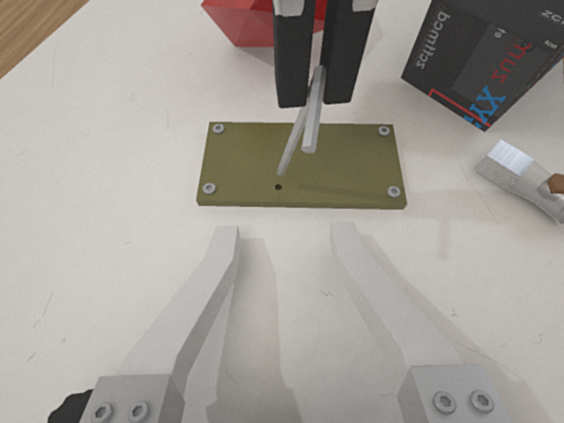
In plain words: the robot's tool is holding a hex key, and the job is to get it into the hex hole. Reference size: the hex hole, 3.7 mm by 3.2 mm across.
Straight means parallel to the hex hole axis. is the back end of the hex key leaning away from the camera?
no

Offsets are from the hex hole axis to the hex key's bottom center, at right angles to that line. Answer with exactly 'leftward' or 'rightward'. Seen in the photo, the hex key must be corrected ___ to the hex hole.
leftward

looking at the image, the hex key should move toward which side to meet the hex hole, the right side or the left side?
the left side

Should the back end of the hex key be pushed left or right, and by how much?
Left, 10°

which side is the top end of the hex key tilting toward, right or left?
right
